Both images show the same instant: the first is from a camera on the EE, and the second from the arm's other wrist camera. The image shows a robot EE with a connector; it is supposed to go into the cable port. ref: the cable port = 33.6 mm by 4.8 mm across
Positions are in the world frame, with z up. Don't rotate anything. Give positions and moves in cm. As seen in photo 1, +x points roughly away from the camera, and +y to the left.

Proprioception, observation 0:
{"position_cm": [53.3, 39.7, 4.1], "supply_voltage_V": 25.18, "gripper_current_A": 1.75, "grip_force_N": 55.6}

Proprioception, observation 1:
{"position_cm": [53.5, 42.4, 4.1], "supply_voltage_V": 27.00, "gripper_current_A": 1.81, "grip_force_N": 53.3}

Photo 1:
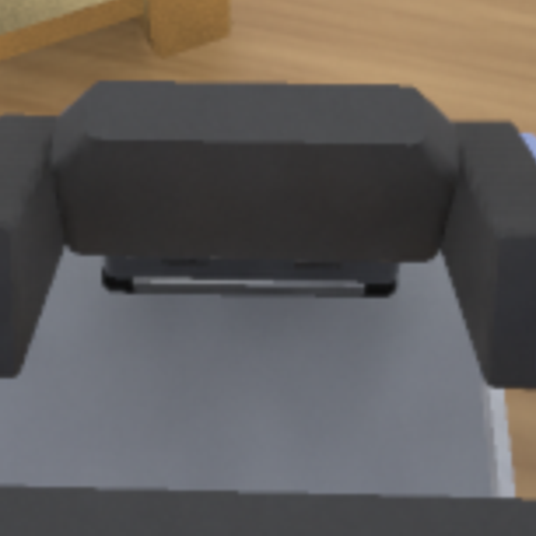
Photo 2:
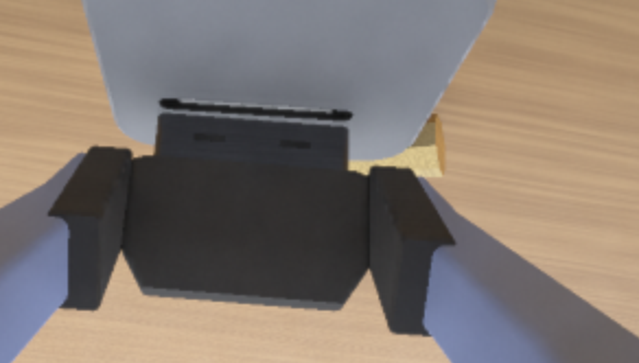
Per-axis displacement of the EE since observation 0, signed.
[0.2, 2.7, 0.0]
